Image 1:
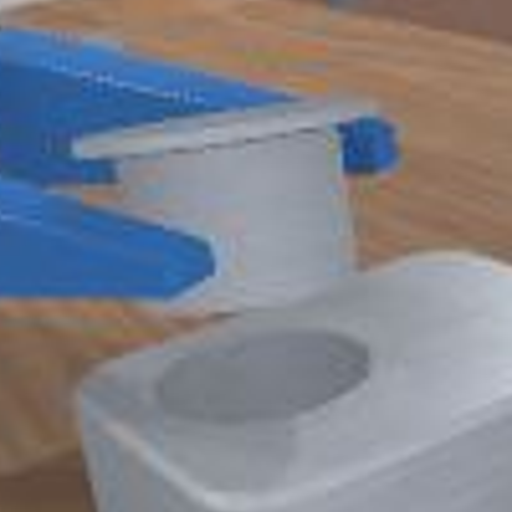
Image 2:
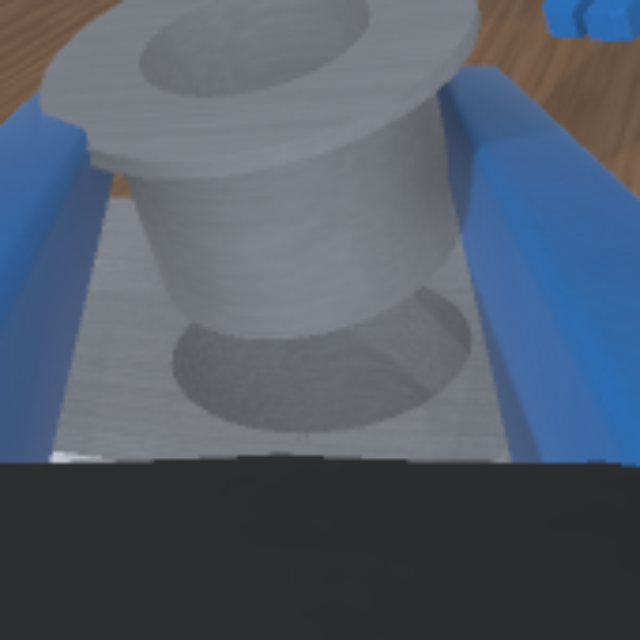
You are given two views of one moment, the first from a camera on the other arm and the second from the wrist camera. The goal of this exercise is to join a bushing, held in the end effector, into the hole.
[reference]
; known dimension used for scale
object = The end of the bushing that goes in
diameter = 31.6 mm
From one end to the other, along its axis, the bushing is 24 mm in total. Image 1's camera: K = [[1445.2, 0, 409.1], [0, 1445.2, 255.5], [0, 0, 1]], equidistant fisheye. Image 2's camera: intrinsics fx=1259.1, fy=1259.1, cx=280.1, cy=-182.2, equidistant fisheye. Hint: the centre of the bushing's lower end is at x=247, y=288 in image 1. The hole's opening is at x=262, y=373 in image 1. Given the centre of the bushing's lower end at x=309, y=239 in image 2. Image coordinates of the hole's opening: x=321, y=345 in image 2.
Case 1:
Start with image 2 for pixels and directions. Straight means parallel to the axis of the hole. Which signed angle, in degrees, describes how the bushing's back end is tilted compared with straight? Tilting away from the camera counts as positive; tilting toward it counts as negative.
-7.0°
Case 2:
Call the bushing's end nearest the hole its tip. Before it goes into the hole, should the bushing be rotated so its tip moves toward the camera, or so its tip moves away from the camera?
It should be rotated so its tip moves toward the camera.
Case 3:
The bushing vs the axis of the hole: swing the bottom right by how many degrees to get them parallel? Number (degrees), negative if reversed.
-7.7
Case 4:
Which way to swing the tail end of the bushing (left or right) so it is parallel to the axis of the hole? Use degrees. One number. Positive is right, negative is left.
7.7
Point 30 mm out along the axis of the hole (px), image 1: x=229, y=176
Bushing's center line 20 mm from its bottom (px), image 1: x=227, y=149
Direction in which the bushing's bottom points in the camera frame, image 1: [0.13, 0.98, 0.16]
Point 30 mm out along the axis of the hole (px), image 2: x=294, y=91
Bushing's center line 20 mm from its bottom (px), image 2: x=264, y=75
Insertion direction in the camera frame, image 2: [0.10, 0.98, 0.15]
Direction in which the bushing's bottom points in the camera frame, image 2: [0.23, 0.94, 0.27]
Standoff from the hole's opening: 13.3 mm
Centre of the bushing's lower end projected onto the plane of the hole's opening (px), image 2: x=321, y=345
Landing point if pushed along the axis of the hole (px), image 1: x=262, y=373
